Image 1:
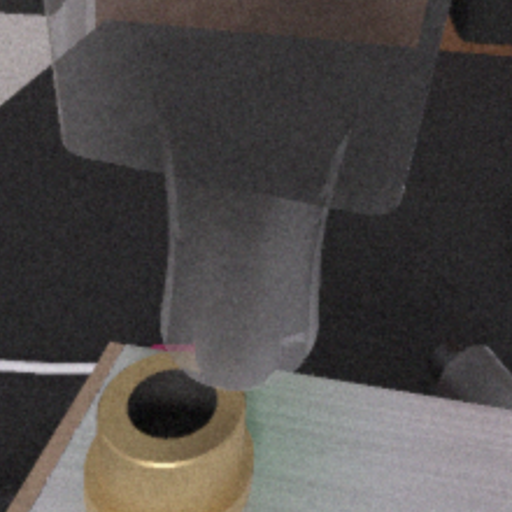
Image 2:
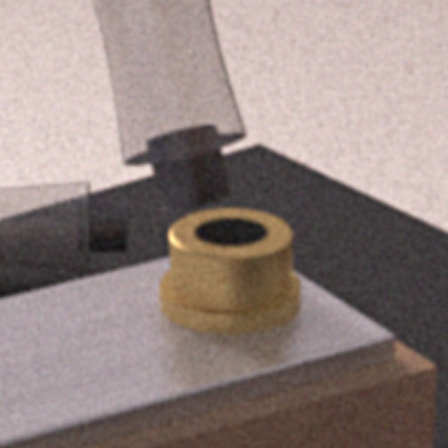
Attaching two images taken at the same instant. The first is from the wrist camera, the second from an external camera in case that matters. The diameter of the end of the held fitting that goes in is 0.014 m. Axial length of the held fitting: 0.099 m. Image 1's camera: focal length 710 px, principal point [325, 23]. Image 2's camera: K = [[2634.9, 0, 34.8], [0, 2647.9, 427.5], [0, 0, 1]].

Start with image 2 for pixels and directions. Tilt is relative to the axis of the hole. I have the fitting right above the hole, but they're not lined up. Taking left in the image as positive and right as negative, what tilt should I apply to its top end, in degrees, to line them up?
-13°

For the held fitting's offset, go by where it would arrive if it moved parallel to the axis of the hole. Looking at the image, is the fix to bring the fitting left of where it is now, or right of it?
The fix is to bring it right.

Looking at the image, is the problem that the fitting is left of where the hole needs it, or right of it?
It's left of it.

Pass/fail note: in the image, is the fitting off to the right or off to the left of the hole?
Off to the left

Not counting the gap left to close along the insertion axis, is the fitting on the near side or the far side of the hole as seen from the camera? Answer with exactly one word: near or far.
near

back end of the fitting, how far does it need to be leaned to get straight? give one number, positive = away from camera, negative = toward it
-13°

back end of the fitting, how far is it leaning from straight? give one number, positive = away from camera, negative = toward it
+13°

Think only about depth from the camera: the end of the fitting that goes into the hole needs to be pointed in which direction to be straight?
Away from the camera
